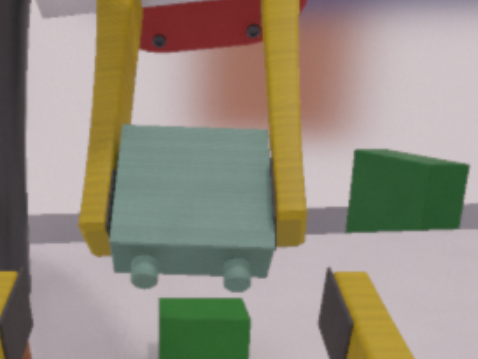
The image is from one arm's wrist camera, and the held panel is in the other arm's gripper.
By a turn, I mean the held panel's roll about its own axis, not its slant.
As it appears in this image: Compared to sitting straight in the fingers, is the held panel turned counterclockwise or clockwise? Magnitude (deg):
clockwise, 9°
